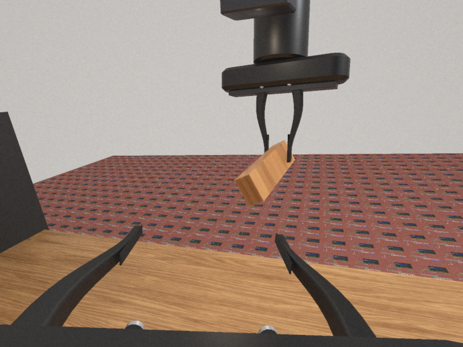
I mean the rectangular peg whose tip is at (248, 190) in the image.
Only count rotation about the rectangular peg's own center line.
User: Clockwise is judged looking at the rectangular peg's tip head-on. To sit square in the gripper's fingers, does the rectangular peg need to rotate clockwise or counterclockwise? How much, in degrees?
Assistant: Clockwise, 25.0°
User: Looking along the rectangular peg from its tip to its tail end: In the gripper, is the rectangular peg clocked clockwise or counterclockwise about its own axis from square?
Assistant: Counterclockwise
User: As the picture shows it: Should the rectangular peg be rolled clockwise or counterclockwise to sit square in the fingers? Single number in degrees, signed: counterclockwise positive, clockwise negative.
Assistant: -25.0
